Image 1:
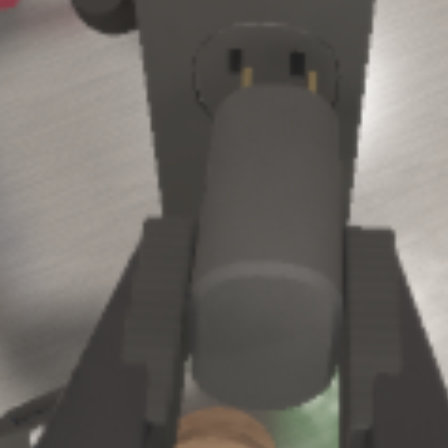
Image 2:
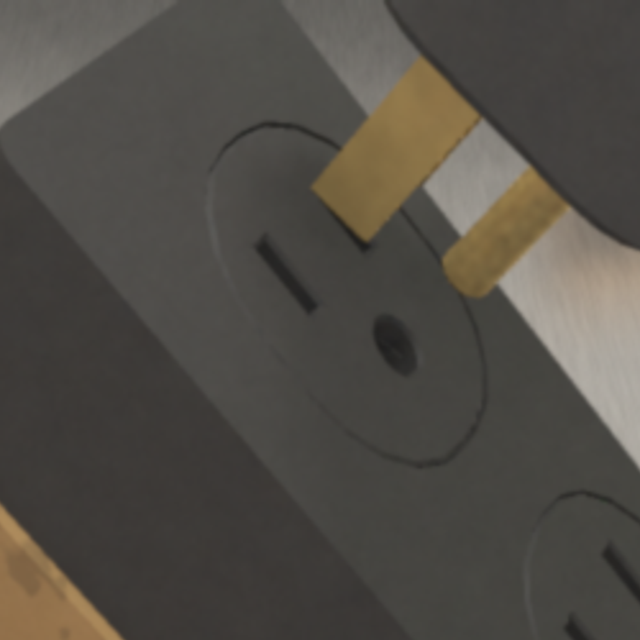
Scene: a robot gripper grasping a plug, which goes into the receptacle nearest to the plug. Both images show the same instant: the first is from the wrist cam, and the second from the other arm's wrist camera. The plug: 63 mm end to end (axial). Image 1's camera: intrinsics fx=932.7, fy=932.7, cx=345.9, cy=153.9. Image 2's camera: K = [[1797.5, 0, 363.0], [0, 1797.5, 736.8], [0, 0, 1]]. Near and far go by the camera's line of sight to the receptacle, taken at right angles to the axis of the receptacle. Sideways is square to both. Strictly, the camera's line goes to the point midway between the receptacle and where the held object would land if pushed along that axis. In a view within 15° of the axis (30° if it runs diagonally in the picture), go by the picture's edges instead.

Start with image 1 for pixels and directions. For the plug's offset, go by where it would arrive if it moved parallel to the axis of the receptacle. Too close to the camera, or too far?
Too close.
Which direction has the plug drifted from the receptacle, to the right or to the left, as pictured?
It has drifted to the right.
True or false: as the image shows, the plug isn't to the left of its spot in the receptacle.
True
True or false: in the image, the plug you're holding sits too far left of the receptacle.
False
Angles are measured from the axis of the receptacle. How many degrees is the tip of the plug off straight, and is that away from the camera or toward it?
9.3°, away from the camera
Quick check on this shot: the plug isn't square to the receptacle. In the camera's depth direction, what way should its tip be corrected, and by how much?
Toward the camera, 9.3°
